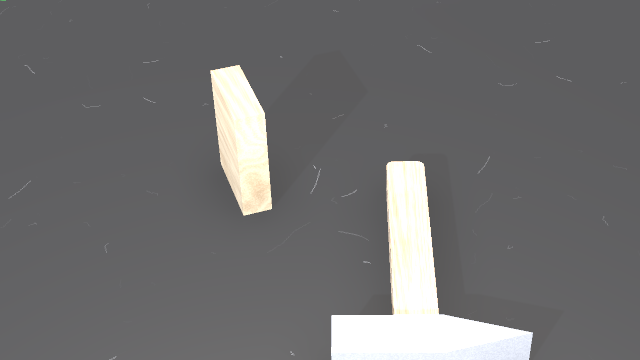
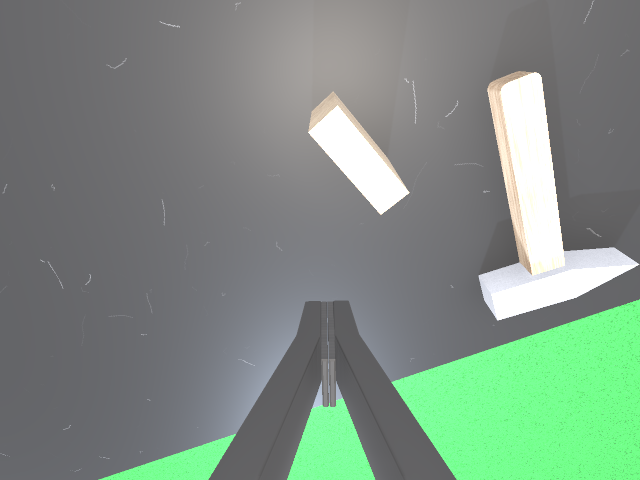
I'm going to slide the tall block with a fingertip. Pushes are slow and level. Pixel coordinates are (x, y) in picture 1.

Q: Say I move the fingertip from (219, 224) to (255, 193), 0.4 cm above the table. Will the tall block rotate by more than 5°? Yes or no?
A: Yes
